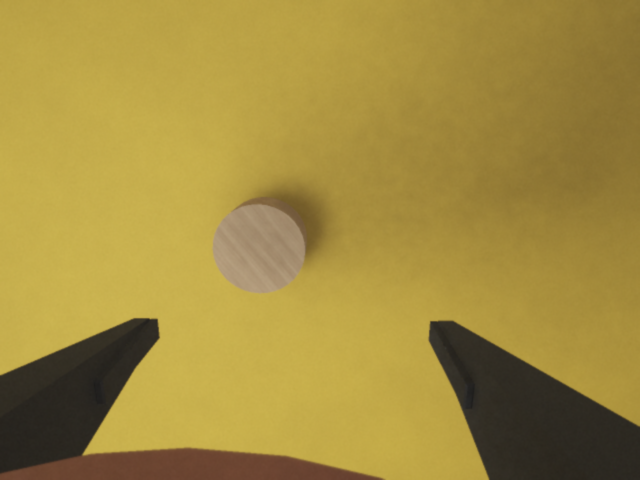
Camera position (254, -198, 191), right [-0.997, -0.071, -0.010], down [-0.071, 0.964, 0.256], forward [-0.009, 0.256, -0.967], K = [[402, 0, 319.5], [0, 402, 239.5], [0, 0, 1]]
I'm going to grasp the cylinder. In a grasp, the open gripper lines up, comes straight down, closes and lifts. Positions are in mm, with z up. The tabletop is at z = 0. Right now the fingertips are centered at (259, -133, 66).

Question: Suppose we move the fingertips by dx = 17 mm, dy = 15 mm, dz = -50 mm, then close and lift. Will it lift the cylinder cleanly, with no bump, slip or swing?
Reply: No.
